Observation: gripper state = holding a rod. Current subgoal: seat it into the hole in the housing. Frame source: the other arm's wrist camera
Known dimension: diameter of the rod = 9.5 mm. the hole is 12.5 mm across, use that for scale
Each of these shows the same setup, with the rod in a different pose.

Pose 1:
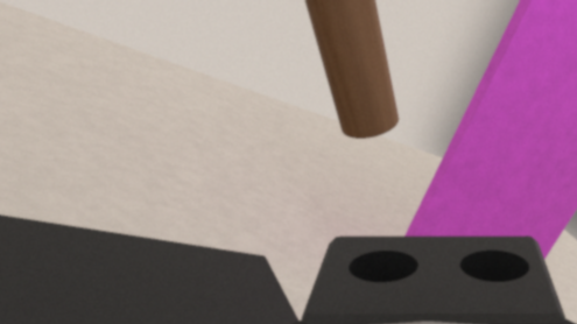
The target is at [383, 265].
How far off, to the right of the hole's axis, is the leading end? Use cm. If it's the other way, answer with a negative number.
-0.1
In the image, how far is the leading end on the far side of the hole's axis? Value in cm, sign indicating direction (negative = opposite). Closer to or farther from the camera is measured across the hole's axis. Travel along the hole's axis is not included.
0.4
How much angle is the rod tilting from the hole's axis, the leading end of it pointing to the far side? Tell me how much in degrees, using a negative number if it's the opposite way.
12.8
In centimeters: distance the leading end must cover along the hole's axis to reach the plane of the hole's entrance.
2.4 cm

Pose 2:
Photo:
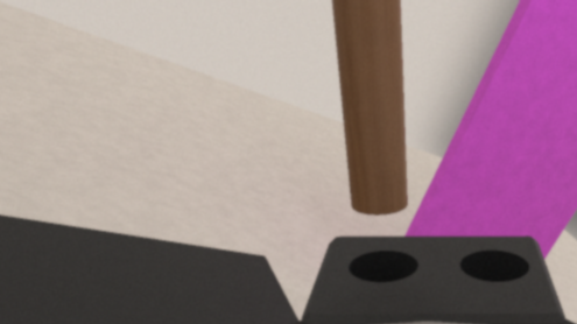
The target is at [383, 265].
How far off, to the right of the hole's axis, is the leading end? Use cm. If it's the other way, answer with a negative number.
0.0
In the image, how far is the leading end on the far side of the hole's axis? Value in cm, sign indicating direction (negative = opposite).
0.0
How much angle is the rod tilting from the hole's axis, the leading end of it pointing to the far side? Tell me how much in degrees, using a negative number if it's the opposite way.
0.0
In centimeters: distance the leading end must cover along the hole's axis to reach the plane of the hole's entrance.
1.1 cm

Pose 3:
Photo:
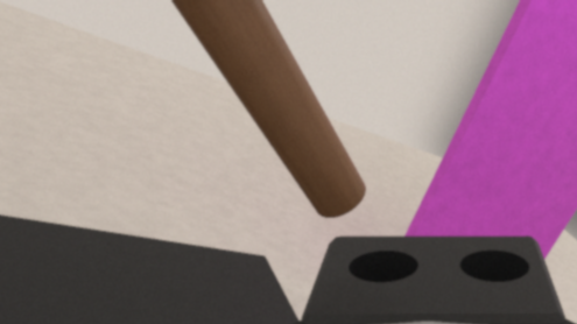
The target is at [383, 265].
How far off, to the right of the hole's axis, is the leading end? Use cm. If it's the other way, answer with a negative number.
-0.6
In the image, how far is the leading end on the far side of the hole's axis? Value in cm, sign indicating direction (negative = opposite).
0.3
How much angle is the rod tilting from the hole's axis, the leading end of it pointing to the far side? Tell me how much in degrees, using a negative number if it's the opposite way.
19.6
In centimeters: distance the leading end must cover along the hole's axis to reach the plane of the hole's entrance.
1.2 cm

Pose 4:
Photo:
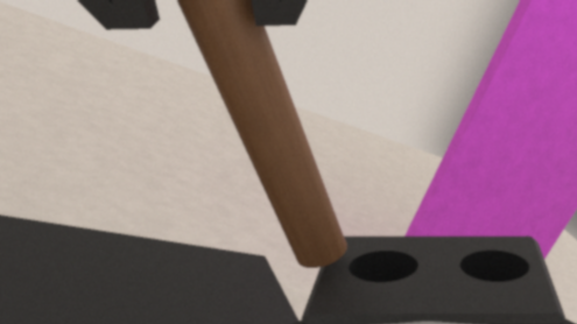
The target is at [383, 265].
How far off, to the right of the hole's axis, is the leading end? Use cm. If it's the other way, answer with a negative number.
-1.1
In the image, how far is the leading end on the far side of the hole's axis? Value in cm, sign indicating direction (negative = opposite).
0.5
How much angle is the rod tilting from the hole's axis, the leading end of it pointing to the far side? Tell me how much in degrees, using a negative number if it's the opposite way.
6.9
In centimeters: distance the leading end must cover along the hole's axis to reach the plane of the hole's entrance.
0.1 cm

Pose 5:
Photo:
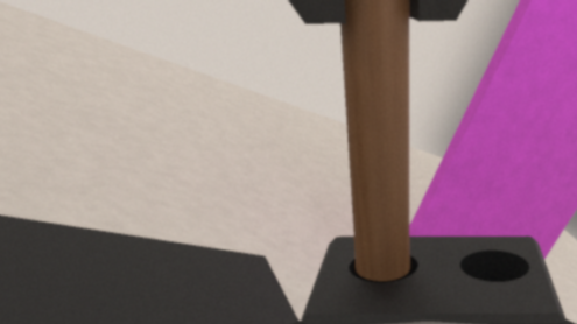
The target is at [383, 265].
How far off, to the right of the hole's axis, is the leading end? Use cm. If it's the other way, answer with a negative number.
0.0
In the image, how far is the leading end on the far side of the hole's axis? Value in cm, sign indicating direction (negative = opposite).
-0.1
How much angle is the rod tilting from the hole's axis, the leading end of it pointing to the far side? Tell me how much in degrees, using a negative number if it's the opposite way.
1.4
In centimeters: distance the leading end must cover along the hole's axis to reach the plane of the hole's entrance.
0.0 cm

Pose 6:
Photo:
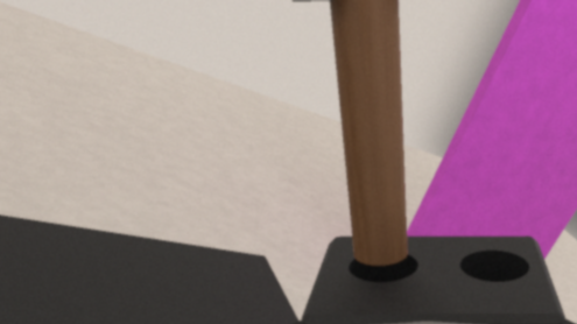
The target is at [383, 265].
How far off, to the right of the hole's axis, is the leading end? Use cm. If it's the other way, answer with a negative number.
0.0
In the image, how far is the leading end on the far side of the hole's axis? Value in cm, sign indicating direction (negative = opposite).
0.0
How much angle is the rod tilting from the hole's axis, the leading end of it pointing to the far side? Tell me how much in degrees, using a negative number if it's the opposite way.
0.0
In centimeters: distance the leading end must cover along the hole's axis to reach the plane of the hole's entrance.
0.3 cm

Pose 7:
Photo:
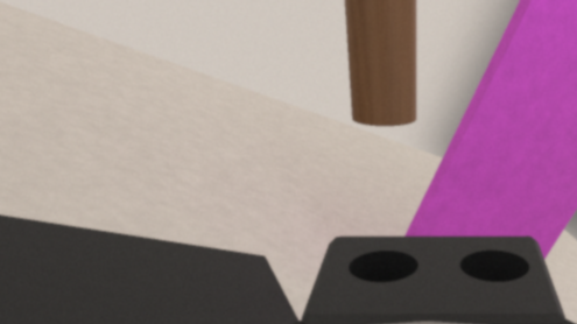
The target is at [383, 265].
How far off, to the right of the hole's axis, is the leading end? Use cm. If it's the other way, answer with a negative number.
0.2
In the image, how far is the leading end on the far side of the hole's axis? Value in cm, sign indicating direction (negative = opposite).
-0.4
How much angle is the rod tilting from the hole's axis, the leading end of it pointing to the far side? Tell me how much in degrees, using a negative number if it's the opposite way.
-0.2
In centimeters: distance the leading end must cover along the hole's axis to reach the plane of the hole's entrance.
2.6 cm

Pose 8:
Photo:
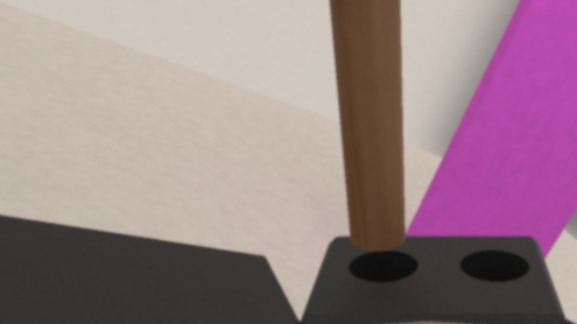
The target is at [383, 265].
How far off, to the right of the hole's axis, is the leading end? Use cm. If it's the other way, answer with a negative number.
-0.1
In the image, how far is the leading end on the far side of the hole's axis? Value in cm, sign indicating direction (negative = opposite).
-0.1
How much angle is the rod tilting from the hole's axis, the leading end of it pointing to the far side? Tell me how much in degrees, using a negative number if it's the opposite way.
3.7
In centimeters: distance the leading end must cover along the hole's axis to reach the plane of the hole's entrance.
0.6 cm
